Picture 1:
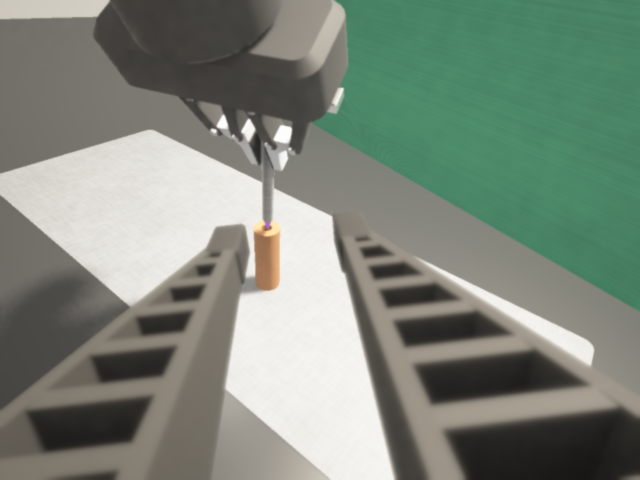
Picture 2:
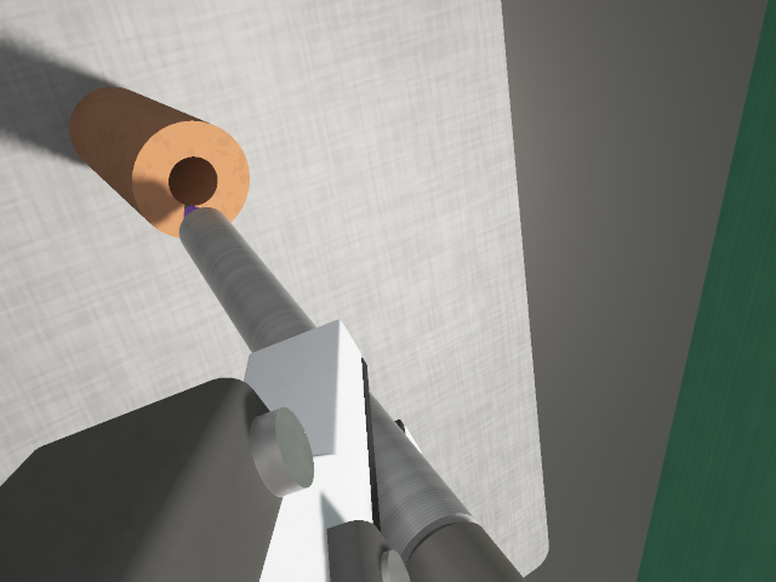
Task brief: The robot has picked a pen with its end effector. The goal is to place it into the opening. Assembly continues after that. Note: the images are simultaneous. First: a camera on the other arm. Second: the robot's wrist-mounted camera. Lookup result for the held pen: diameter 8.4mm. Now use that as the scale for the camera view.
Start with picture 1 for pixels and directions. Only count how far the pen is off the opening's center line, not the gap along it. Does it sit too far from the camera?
No.
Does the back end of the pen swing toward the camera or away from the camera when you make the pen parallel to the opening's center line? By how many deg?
away, 7°
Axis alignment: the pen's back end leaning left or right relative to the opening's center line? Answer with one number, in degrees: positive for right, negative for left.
1
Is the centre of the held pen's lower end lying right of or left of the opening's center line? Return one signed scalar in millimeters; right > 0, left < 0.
0.7
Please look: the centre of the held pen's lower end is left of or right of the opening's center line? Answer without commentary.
right
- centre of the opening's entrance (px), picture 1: (266, 227)
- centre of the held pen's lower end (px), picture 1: (267, 229)
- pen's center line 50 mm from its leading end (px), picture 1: (268, 177)
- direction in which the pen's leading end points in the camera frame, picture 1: [-0.10, 0.70, 0.71]
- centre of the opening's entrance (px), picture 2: (193, 181)
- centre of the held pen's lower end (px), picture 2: (186, 206)
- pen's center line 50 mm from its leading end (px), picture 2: (288, 346)
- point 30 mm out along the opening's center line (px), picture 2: (258, 223)
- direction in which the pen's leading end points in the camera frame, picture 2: [-0.47, -0.44, 0.77]
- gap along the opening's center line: 1.1 mm
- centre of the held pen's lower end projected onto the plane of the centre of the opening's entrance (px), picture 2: (185, 205)
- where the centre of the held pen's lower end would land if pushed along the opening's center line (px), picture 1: (267, 231)
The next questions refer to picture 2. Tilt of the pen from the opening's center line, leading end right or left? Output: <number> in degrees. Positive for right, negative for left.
4
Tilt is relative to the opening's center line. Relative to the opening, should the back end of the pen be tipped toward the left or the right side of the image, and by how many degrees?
Toward the right side, 4 degrees
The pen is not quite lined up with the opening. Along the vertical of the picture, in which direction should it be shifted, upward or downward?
Upward
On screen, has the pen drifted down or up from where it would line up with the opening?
Down
